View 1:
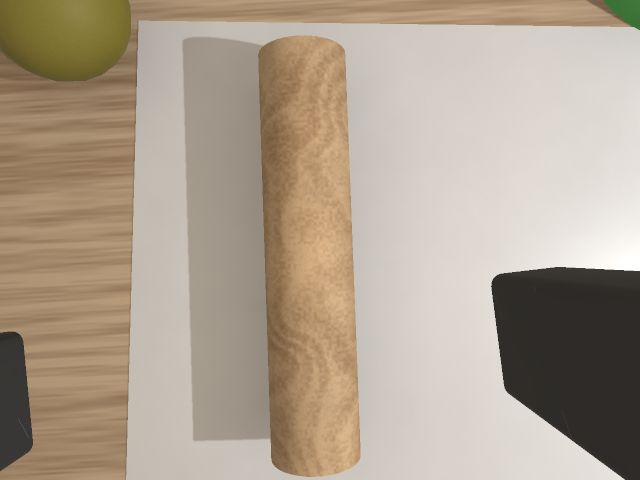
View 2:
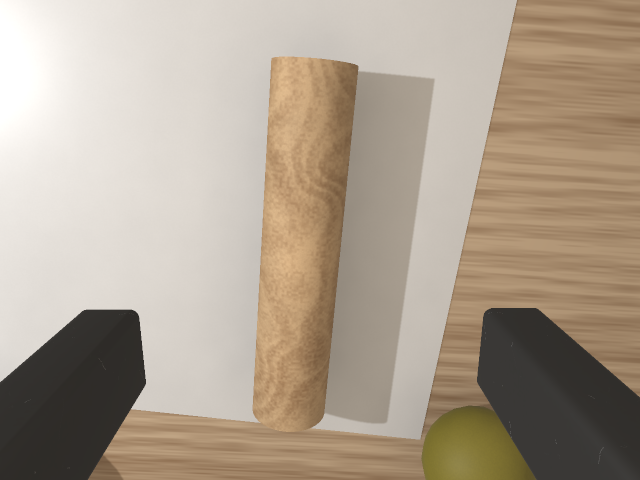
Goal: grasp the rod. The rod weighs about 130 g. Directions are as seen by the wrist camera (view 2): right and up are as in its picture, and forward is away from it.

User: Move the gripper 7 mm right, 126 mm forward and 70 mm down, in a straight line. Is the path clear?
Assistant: Yes.

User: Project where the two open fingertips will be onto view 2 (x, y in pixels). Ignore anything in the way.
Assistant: (254, 433) and (405, 432)

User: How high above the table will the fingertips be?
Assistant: 46 mm

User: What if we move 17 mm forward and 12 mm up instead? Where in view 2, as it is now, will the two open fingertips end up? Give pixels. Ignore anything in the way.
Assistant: (169, 286) and (456, 285)

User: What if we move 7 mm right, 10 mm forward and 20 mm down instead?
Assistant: (191, 423) and (496, 420)

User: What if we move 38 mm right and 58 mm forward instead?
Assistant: (319, 309) and (533, 308)

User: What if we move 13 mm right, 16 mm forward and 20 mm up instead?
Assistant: (217, 252) and (507, 252)

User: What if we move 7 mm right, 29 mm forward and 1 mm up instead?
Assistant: (206, 321) and (468, 320)

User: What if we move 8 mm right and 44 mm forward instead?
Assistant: (223, 315) and (457, 314)

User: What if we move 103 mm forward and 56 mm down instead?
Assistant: (231, 423) and (399, 421)
